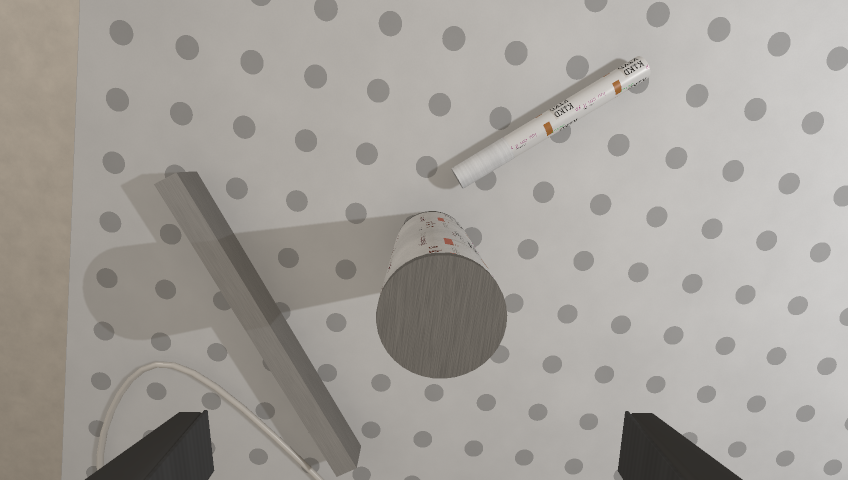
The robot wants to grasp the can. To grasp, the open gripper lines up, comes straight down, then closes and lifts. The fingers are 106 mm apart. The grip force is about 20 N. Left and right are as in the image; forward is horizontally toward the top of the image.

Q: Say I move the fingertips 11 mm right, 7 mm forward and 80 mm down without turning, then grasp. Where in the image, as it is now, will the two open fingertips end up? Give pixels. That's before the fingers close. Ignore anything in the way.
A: (324, 302) and (558, 304)

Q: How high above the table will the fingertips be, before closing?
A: 114 mm

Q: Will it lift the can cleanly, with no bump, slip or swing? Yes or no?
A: Yes

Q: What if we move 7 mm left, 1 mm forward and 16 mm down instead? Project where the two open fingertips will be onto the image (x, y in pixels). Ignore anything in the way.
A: (214, 398) and (570, 399)

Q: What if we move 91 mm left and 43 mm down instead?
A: (20, 359) and (314, 360)

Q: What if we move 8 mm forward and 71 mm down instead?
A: (294, 307) and (541, 309)

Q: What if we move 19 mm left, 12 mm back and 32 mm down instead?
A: (207, 406) and (516, 407)

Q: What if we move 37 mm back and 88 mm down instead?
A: (311, 381) and (525, 382)

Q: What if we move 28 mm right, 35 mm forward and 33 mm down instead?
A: (340, 271) and (667, 273)
